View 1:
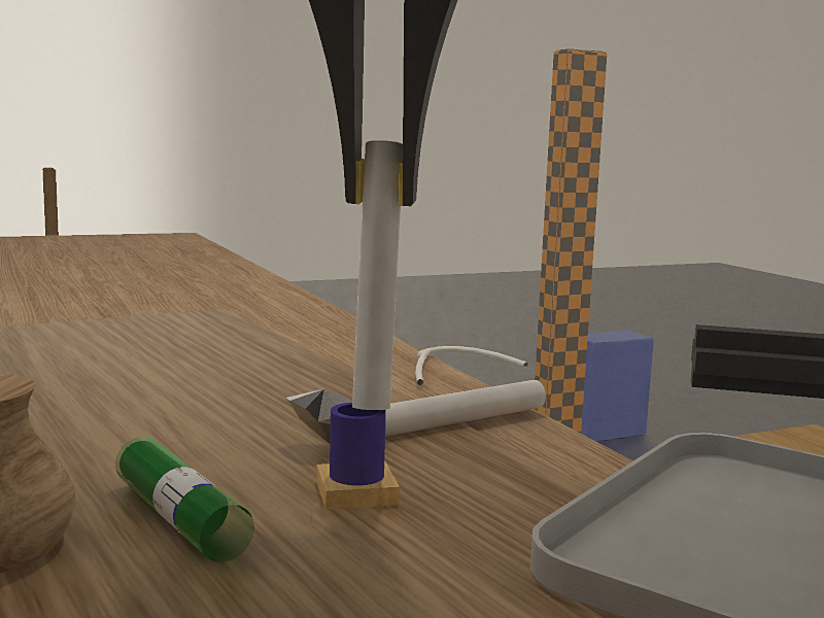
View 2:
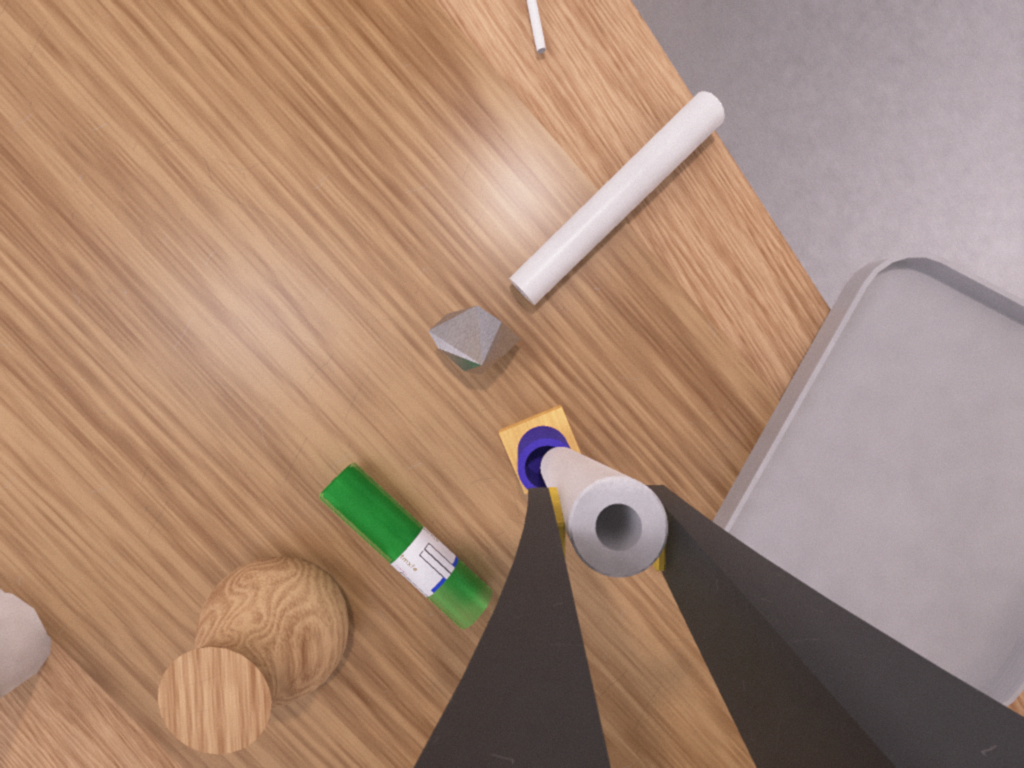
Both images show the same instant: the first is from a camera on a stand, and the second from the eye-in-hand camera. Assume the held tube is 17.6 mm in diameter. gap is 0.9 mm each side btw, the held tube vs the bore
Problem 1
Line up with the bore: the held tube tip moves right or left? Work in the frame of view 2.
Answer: left
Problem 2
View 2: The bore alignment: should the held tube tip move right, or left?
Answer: left
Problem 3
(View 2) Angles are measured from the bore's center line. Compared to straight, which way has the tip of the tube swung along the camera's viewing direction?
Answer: Away from the camera
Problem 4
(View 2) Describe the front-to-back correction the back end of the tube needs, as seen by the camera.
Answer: Leaning away from the camera
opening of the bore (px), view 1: [358, 410]
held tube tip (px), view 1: [371, 407]
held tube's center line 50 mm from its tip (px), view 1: [376, 299]
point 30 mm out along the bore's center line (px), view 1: [359, 346]
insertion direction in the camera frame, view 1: [-0.03, 0.98, 0.19]
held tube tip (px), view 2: [561, 467]
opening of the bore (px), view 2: [547, 467]
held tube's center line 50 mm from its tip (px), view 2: [574, 480]
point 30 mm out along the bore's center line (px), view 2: [552, 488]
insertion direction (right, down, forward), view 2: [0.01, -0.09, 1.00]
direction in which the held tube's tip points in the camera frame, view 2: [0.02, 0.09, 1.00]
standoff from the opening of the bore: 0.0017 m
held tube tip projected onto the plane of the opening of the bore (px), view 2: [560, 466]
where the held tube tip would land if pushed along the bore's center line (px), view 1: [371, 410]
